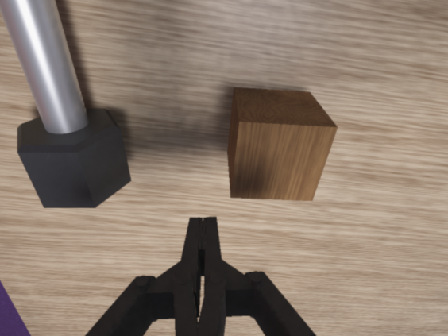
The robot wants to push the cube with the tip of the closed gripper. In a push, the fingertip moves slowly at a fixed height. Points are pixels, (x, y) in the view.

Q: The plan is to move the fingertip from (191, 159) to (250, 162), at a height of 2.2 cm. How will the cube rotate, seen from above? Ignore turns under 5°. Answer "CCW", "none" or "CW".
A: CCW

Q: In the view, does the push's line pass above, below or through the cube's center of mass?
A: Below it
